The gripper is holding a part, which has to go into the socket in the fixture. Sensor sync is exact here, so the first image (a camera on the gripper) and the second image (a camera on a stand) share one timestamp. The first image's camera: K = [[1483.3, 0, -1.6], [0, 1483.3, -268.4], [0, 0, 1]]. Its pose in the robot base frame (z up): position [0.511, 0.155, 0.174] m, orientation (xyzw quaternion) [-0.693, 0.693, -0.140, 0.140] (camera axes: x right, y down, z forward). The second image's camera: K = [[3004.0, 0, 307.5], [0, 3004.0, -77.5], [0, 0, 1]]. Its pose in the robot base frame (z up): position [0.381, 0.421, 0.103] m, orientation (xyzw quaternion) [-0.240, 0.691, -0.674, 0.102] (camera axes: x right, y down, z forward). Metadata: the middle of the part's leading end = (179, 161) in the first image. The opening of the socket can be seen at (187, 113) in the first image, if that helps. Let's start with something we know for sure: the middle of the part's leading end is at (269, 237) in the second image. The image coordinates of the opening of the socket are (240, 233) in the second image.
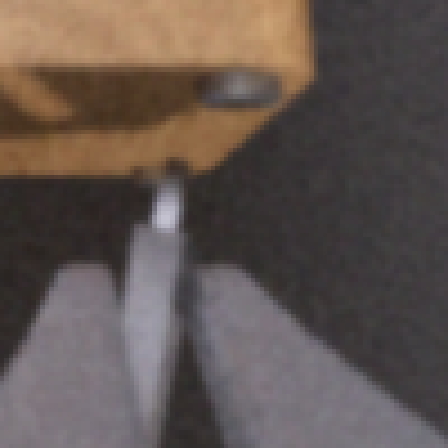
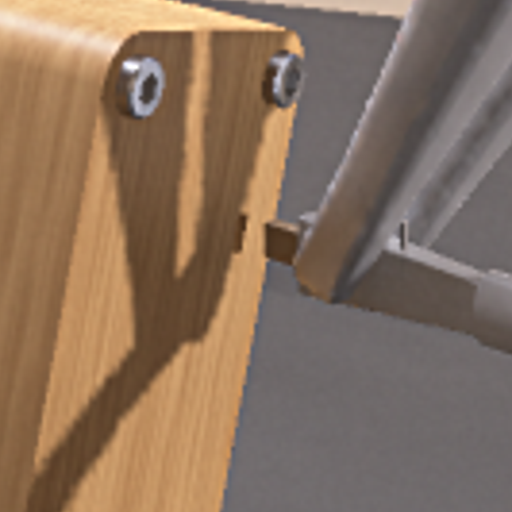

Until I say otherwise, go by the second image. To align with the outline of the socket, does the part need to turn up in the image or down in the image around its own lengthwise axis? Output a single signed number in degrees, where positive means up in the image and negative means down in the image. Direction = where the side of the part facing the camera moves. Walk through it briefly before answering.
Across its tip, its midline runs from (269, 254) to (269, 220)
Matched to the socket, that would run from (266, 255) to (272, 219)
So it's rolled about 14° down in the image
Answer: 14
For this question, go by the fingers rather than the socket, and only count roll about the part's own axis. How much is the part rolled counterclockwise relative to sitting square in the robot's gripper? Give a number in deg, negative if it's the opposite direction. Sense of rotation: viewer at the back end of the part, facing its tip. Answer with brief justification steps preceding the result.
Across its tip, its midline runs from (269, 254) to (269, 220)
Square in the fingers, that would run from (266, 255) to (272, 219)
So it's rolled about 14° counterclockwise
Answer: 14
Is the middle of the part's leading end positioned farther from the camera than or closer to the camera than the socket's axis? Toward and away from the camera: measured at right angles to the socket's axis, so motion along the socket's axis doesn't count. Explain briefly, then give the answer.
The second image: tip at (269, 237), socket at (240, 233)
The first image: tip at (179, 161), socket at (187, 113)
Let g be the gap along the axis, d the offset away from the second image's camera, and s the offset downward in the second image
s ≈ -0.4 mm
In the second image it looks 3.1 mm out along the axis: 0.89 g + 0.46 d = 3.1
In the first image it looks -0.8 mm across the axis (right is positive): 0.95 d - 0.32 s = -0.8
Solving: g = 4.0 mm, d = -1.0 mm
Answer: closer
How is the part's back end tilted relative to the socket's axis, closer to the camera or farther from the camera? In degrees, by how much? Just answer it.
13° closer
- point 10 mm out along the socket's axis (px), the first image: (193, 238)
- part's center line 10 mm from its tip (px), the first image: (157, 287)
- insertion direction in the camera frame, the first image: [0.00, -0.92, 0.39]
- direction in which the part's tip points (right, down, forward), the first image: [0.22, -0.89, 0.40]
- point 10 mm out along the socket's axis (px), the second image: (320, 256)
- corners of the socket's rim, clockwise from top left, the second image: (238, 214), (248, 213), (241, 252), (231, 254)
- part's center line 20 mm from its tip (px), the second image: (413, 283)
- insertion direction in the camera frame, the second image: [-0.86, -0.19, 0.46]
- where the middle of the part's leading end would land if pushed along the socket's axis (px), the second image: (236, 228)
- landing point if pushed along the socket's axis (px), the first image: (176, 112)
